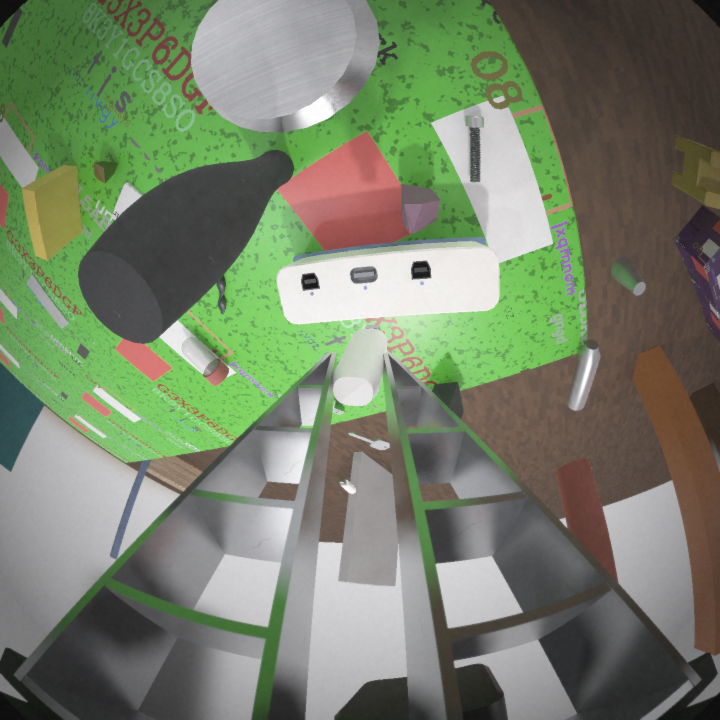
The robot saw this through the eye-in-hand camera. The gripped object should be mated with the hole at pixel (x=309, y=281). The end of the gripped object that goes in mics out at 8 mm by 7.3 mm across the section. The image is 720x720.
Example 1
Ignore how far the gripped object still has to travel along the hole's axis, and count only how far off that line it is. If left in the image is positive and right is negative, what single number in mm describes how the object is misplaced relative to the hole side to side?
-36.7 mm
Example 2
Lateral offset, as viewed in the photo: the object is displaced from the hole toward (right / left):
Right
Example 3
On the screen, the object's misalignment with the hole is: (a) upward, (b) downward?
(b) downward
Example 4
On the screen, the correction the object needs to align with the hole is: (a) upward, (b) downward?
(a) upward
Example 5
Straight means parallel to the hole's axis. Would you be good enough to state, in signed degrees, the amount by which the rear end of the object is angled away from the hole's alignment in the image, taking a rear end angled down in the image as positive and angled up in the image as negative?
-2°
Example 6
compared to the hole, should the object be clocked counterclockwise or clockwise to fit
counterclockwise
